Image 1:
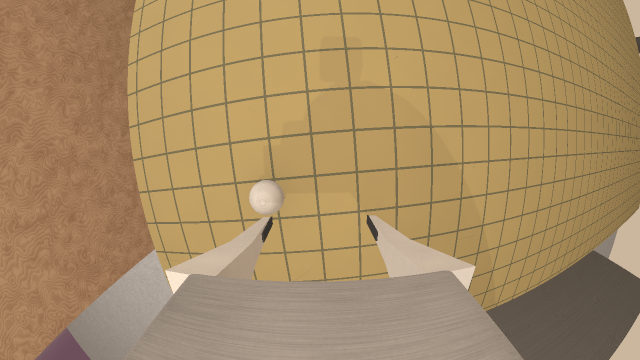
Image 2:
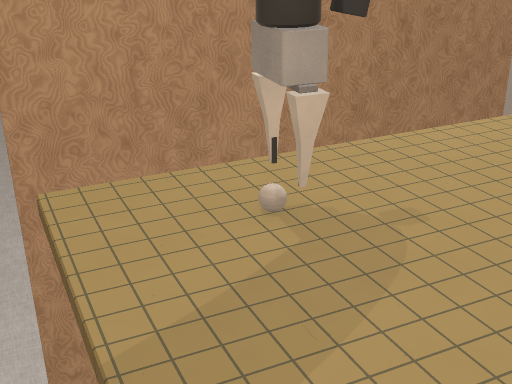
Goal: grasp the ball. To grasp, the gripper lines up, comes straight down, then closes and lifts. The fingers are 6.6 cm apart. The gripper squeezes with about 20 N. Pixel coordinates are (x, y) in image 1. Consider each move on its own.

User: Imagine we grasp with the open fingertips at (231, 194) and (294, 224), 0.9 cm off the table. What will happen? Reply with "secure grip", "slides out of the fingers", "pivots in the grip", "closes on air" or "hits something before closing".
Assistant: slides out of the fingers

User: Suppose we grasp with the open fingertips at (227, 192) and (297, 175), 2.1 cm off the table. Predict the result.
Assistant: It slips out as the fingers close.

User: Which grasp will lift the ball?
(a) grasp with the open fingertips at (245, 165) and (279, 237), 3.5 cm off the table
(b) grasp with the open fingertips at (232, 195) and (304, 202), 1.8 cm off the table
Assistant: (b)

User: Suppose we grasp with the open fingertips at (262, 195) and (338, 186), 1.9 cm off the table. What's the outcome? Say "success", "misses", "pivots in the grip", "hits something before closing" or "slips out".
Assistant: hits something before closing

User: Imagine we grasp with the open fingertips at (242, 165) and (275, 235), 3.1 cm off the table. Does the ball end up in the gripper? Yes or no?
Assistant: No

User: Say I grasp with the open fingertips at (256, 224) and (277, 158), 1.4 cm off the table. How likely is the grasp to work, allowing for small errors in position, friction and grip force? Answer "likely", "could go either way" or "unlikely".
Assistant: likely
